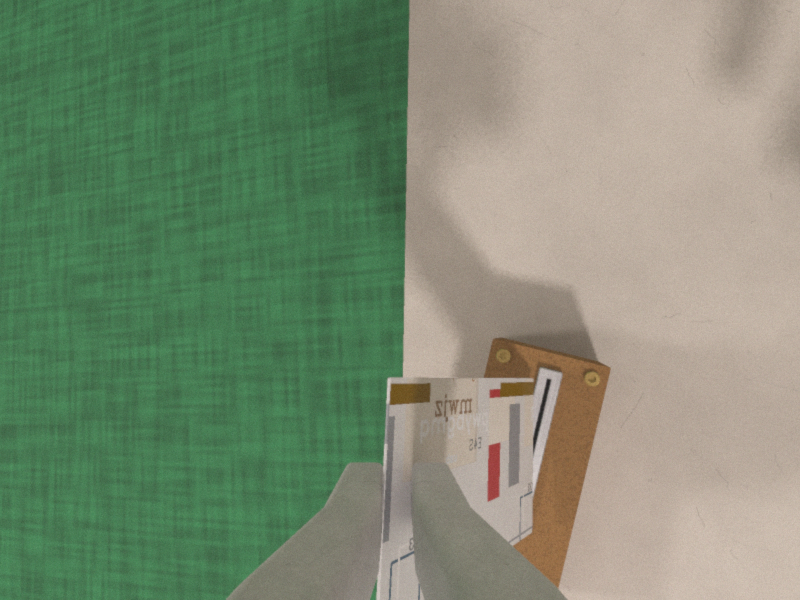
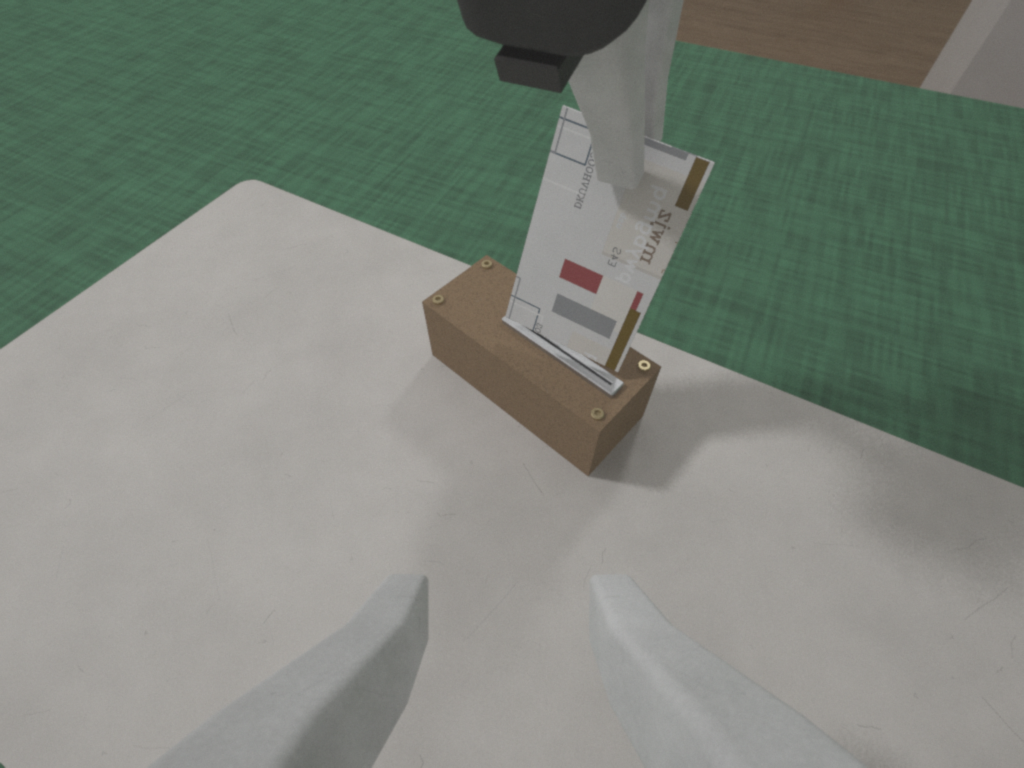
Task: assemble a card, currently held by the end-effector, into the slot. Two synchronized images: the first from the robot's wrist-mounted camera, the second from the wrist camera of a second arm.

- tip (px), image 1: (531, 453)
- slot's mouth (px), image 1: (532, 450)
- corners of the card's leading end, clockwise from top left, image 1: (531, 381), (533, 382), (532, 527), (530, 527)
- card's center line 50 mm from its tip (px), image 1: (464, 476)
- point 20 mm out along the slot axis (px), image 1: (530, 465)
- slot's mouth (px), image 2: (560, 348)
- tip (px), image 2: (560, 343)
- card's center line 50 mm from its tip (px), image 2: (599, 234)
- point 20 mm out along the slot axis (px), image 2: (563, 317)
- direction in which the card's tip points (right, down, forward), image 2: [-0.23, 0.75, 0.61]
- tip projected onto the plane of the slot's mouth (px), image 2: (559, 348)
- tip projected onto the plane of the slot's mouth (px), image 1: (532, 451)
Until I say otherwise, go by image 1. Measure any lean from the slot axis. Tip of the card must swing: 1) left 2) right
1
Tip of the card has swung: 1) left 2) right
2
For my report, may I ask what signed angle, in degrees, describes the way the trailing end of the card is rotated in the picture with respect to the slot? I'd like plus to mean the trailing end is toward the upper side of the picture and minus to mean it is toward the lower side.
+5°
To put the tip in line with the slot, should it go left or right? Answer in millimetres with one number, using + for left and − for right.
0.0
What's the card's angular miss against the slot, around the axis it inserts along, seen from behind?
13 degrees counterclockwise
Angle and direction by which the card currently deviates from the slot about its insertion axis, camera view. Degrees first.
13° counterclockwise
